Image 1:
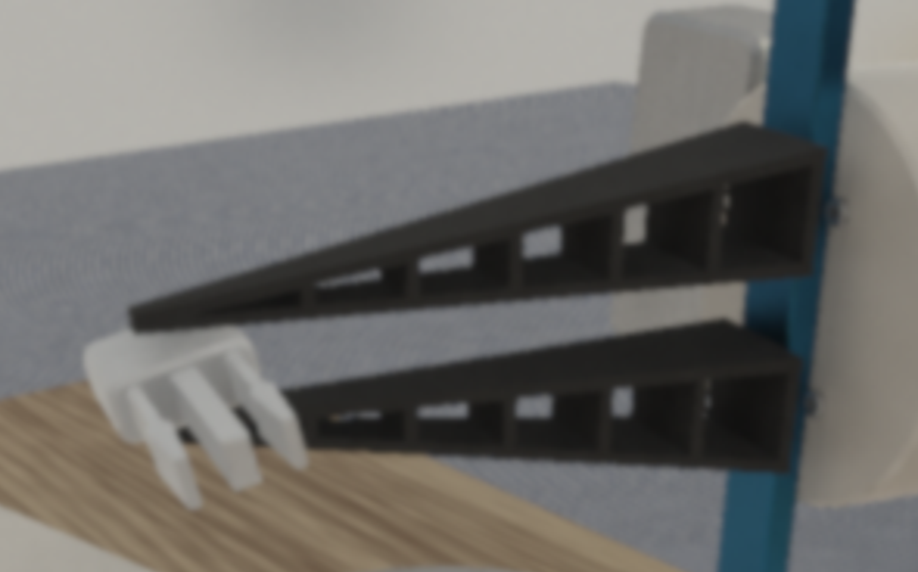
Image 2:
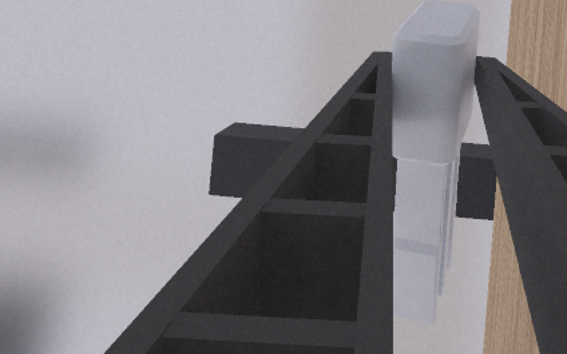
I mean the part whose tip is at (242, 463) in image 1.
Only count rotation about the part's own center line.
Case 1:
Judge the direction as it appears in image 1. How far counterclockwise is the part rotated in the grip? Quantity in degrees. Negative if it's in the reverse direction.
14
